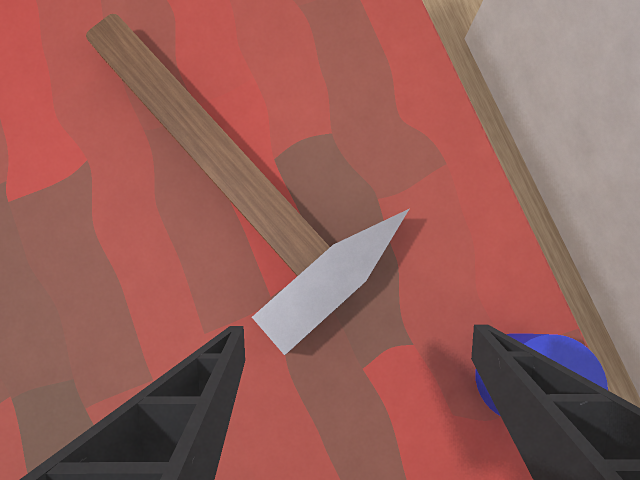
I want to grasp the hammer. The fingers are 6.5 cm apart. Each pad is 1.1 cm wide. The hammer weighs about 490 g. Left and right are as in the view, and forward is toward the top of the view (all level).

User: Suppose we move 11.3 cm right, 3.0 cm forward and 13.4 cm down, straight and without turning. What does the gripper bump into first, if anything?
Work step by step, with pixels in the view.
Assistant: Path of the gripper's tip: (358, 342) to (543, 280)
Height above the table: 14.5 cm to 1.2 cm
Nothing is in the way.
Answer: Nothing

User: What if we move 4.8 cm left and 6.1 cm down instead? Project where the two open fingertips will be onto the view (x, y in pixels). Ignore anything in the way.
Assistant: (150, 338) and (310, 337)

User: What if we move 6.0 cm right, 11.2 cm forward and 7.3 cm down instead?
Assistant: (402, 94) and (541, 92)

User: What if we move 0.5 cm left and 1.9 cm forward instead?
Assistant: (230, 275) and (453, 273)

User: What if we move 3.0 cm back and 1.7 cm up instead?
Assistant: (230, 473) and (500, 472)

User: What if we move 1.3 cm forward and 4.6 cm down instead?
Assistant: (264, 304) and (435, 302)

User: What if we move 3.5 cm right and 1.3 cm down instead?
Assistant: (364, 342) and (574, 340)

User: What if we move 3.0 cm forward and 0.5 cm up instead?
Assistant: (244, 238) and (472, 236)
